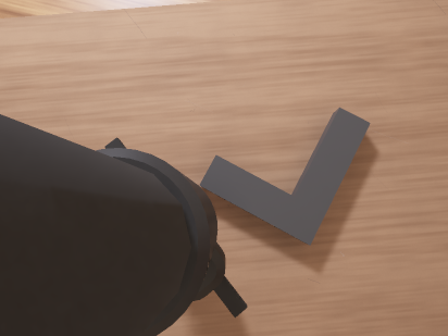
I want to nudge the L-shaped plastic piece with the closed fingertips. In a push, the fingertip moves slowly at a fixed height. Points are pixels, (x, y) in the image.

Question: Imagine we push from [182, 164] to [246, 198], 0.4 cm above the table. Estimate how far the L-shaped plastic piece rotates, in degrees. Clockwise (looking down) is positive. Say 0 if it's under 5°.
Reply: -21
